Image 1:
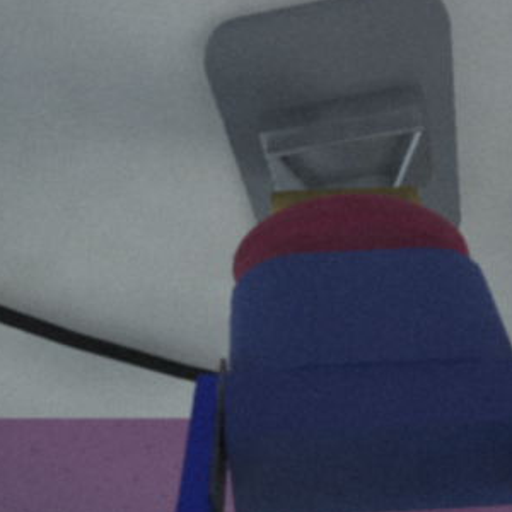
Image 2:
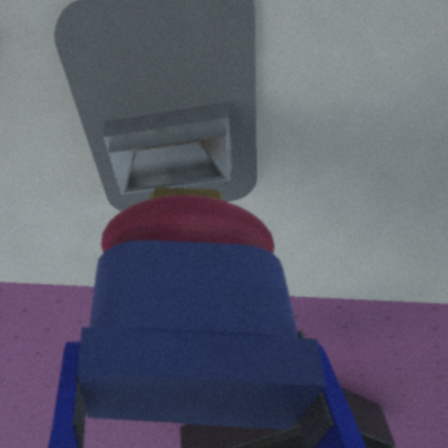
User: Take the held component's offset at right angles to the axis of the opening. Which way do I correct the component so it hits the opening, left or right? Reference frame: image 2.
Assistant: left
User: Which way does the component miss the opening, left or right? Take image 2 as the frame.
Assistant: right
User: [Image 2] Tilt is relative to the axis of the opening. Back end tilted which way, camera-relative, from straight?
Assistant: Away from the camera.
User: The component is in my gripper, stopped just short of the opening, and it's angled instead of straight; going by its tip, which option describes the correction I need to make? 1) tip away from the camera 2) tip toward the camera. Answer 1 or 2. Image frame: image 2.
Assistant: 1
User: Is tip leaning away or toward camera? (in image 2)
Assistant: toward
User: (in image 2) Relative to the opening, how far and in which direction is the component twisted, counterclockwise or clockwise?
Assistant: It's twisted 11.6° clockwise.
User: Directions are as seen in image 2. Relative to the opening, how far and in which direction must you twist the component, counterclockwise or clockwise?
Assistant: Twist it 11.6° counterclockwise.
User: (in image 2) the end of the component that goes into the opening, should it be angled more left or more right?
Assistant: left
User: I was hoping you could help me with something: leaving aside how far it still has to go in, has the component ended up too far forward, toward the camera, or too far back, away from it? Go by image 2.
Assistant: back
